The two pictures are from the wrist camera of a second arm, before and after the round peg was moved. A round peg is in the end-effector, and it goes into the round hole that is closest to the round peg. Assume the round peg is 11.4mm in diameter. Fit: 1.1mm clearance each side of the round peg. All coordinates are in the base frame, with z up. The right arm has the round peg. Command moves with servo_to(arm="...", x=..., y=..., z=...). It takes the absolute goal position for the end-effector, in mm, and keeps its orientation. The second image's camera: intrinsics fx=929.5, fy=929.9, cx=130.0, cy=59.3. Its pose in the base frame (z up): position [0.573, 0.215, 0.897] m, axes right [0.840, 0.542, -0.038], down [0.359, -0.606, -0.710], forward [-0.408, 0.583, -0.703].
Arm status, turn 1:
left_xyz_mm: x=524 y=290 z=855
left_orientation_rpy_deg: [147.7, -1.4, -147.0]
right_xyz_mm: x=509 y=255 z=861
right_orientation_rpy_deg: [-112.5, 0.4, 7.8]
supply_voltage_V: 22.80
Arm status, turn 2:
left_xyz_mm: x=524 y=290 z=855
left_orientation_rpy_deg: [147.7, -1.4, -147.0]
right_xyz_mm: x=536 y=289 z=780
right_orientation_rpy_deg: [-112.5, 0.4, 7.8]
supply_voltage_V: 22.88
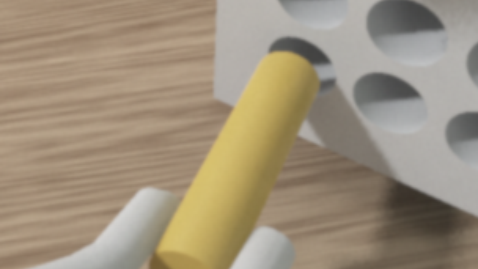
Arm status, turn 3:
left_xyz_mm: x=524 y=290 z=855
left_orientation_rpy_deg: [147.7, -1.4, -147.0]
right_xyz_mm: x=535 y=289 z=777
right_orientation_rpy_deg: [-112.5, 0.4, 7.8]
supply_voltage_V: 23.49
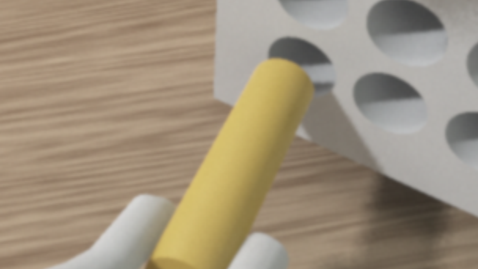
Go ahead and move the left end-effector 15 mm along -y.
servo_to(arm="left", x=524, y=275, z=855)
